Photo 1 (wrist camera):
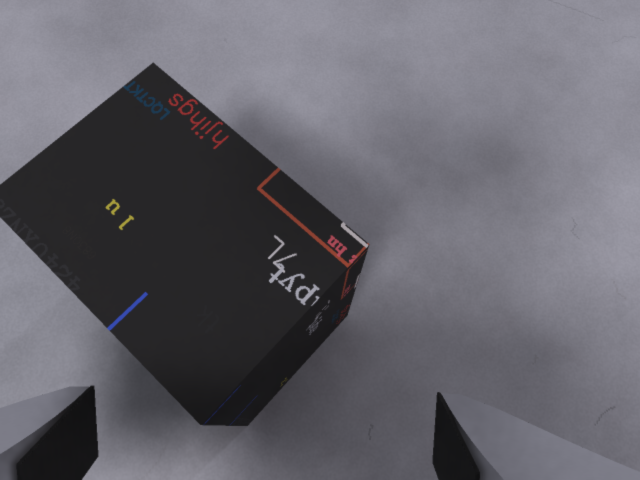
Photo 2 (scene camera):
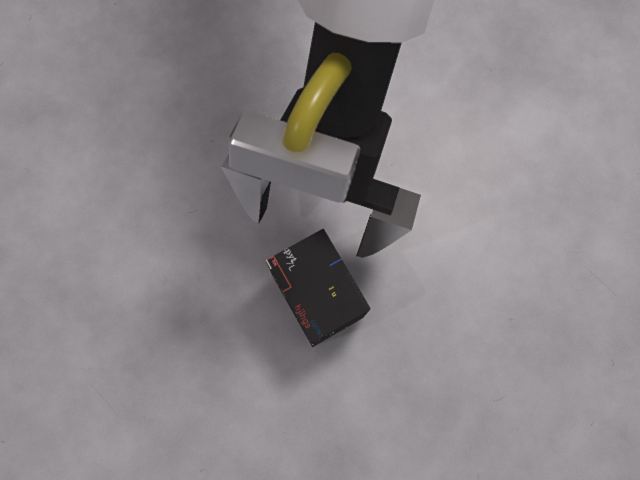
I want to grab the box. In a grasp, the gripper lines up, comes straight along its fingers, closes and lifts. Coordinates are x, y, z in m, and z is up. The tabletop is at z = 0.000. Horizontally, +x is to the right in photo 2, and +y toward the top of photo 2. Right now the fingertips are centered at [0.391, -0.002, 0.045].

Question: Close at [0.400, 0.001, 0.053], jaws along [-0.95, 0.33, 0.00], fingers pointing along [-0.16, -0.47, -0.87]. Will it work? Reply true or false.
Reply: false
